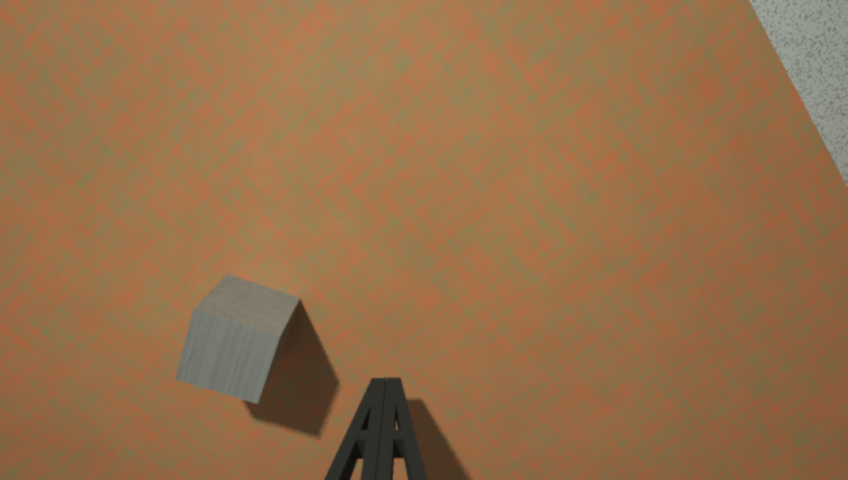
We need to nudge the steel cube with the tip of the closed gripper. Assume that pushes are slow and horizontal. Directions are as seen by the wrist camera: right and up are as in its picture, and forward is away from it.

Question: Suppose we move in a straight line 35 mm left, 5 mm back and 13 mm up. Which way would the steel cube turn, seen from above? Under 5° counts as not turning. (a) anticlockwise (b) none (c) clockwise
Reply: b

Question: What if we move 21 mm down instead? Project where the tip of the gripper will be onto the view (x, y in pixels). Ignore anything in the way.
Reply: (386, 451)

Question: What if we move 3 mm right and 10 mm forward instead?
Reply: (398, 374)
